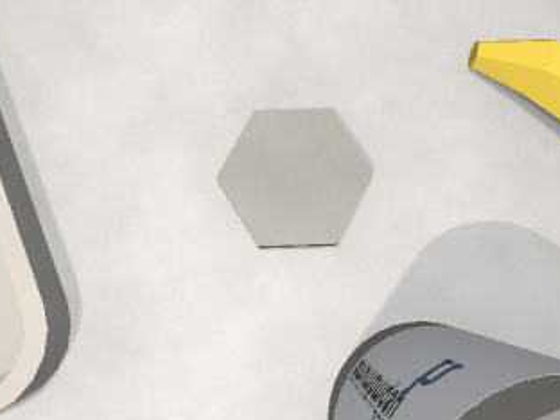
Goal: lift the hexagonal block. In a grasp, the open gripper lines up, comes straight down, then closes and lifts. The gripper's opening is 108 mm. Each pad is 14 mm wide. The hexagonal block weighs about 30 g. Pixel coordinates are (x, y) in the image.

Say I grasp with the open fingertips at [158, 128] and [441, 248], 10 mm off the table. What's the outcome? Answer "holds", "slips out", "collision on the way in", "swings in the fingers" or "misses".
holds
